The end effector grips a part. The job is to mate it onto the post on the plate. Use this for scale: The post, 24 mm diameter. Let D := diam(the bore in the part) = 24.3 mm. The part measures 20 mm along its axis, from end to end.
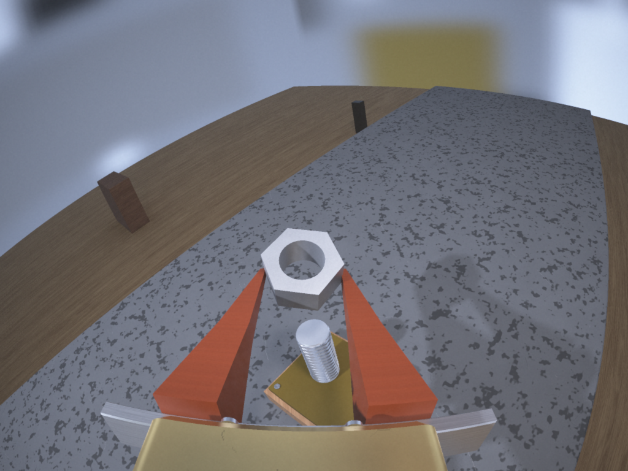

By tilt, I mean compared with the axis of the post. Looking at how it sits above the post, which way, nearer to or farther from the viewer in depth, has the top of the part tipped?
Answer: Toward the viewer
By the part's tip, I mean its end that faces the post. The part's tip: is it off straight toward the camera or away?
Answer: Away, by 19°.
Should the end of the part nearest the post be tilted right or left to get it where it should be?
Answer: right
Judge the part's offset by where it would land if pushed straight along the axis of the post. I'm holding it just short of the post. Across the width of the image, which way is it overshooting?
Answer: To the right.
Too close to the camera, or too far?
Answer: Too far.
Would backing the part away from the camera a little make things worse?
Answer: Yes
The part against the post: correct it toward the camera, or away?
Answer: toward the camera
